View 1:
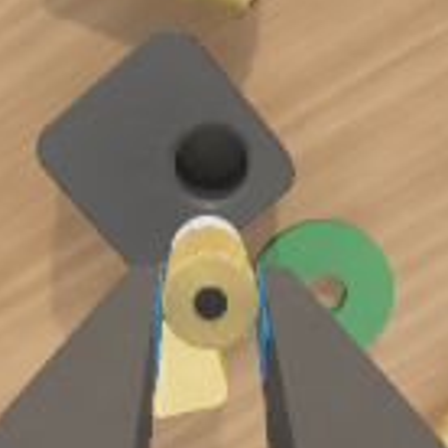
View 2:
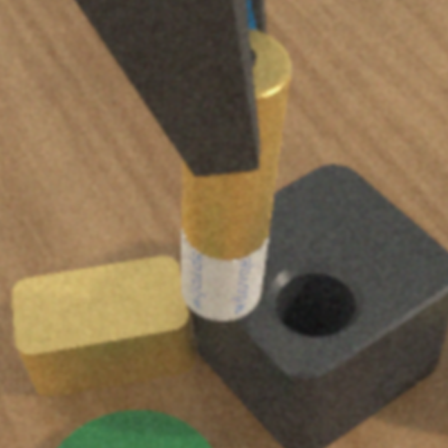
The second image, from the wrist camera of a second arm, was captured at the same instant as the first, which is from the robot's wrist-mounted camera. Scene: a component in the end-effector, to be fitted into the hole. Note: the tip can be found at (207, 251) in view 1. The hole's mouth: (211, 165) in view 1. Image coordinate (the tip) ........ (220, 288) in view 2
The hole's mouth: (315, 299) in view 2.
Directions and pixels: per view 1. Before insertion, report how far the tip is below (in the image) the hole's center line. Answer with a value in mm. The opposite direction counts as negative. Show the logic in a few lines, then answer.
Tip at (207, 251), hole at (211, 165)
Gap along the axis ≈ 2.3 mm
Pushed straight in, it lands at (207, 249)
Its miss has a component of 84.1 px down in the image
Scale that way ≈ 3.35 px/mm
Offset = 84.1 / 3.35 = 25.1 mm
Answer: +25.1
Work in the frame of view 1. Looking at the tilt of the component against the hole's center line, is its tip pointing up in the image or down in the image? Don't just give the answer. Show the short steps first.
Tip at (207, 251)
50 mm back along its center line: (209, 284)
If it were straight, that would be at (207, 307)
The difference has a component of 23.0 px up in the image
At about 4.05 px/mm, that's 23.0 / 4.05 = 5.7 mm
Its rear end leans asin(5.7 / 50) = 7° that way, so its tip points down in the image
Answer: down
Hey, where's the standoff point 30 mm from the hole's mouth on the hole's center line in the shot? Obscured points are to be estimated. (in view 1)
(212, 184)
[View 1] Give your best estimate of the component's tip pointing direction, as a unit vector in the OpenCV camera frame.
[0.03, -0.22, 0.98]
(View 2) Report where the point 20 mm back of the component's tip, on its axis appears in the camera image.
(224, 237)
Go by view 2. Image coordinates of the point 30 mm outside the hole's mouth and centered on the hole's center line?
(319, 218)
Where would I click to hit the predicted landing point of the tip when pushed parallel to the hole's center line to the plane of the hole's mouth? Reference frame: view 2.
(221, 294)
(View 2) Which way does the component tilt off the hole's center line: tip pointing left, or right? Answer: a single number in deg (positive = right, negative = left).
-6
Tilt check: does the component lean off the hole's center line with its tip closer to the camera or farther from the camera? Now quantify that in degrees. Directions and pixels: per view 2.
1 deg farther
